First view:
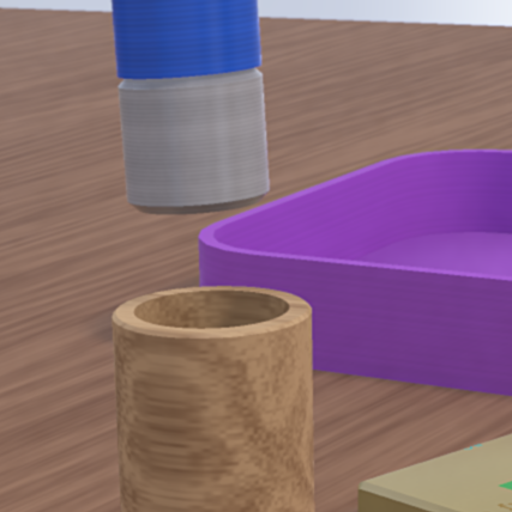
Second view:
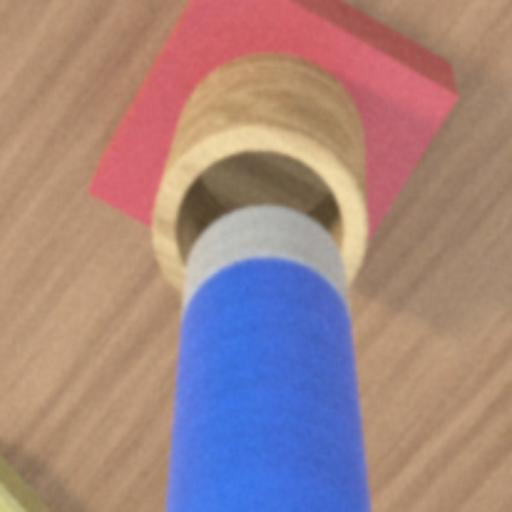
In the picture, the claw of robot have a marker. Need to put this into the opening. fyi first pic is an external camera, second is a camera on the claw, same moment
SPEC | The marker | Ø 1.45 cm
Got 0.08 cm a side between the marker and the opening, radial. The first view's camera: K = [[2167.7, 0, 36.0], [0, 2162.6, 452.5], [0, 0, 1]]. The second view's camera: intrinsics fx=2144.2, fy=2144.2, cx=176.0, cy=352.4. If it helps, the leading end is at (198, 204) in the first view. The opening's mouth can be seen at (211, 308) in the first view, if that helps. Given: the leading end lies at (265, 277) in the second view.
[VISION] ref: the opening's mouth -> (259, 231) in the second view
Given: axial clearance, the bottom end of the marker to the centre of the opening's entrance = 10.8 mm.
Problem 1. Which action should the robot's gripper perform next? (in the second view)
Tilt the marker's tail end 3 degrees to the left and 3 degrees nearer to the camera, pivoting on its leading end. Move the marker 1 mm to the left and 1 mm nearer to the camera. Then push it straight in.
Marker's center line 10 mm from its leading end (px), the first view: (191, 106)
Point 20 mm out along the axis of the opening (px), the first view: (205, 115)
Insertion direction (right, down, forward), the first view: [0.05, 0.95, 0.31]
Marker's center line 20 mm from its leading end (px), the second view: (266, 367)
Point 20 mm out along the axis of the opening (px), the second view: (250, 300)
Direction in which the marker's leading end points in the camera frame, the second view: [0.03, -0.40, 0.92]
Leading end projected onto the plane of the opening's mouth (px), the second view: (269, 241)
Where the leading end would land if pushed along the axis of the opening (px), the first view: (201, 306)
